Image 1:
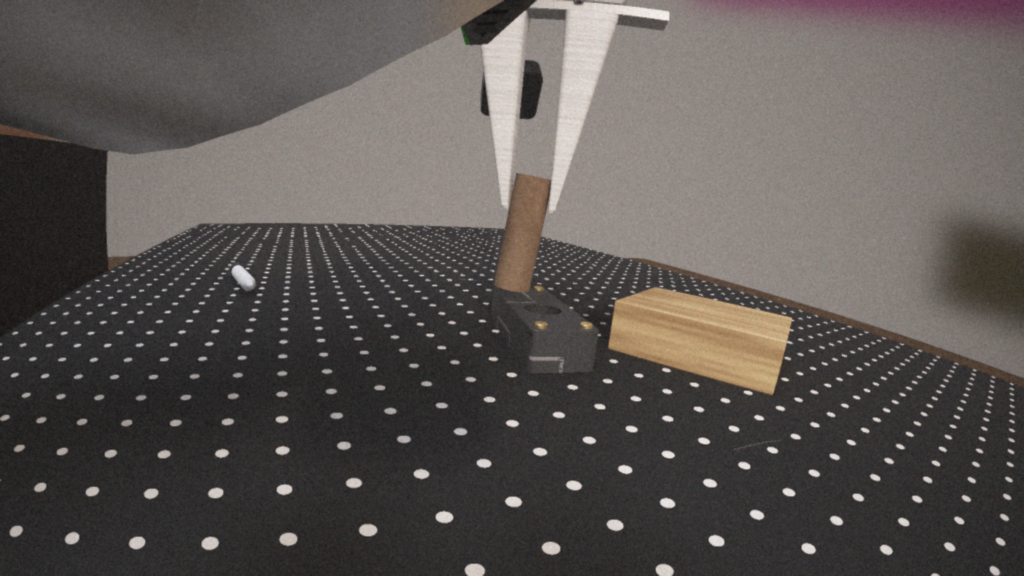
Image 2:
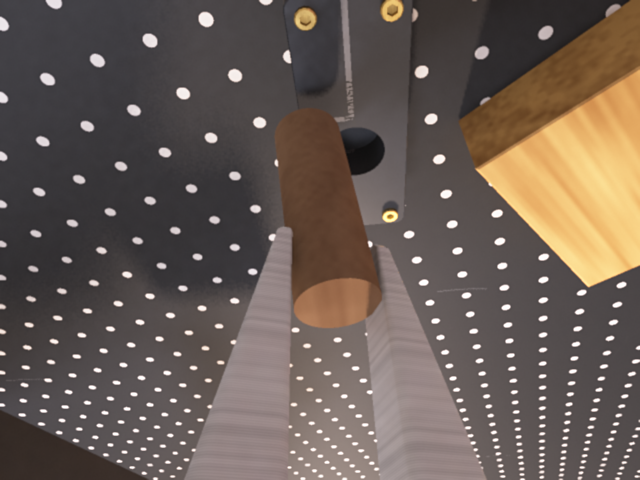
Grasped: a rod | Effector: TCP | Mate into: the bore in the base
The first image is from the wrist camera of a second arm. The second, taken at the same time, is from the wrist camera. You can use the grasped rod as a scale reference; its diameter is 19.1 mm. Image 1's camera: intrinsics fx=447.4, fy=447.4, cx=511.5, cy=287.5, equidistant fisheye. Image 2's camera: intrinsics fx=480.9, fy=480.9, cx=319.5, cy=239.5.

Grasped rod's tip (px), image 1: (511, 286)
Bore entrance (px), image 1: (542, 309)
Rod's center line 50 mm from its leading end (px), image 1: (531, 193)
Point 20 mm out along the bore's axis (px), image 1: (547, 270)
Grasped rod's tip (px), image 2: (307, 136)
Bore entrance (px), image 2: (354, 152)
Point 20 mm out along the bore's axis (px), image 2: (359, 194)
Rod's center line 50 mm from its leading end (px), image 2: (332, 272)
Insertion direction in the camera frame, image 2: [-0.02, -0.75, 0.67]
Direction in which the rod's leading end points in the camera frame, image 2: [-0.13, -0.76, 0.64]
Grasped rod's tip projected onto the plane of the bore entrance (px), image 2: (307, 120)
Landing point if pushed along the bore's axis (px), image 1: (510, 301)
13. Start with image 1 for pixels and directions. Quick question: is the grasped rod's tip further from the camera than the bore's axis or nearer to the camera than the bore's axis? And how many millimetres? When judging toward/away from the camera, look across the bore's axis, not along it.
Further, 9.4 mm
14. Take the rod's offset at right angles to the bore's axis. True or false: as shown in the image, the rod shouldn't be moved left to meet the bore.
True
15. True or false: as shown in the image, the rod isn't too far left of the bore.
False
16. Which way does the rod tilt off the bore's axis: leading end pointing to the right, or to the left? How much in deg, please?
Left, 6 deg
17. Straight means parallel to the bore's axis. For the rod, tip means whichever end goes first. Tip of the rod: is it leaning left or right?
Left.
